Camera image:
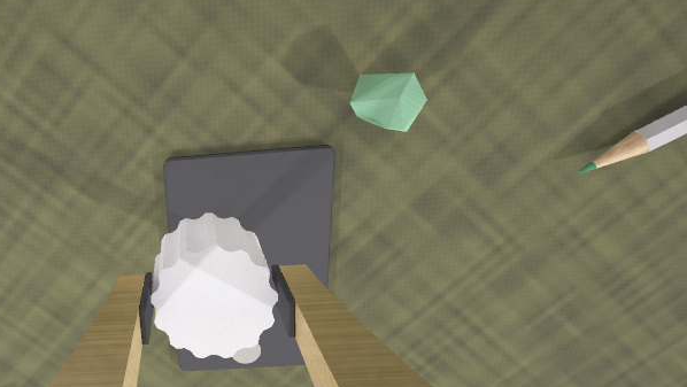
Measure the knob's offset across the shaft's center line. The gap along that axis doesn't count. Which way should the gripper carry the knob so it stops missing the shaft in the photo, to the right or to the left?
It should carry it to the right.

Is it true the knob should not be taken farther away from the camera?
No

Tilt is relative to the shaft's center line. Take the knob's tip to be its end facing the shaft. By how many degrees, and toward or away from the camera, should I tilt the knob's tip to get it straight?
4.9 degrees, toward the camera.

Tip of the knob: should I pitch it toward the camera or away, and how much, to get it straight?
Toward, 4.9°
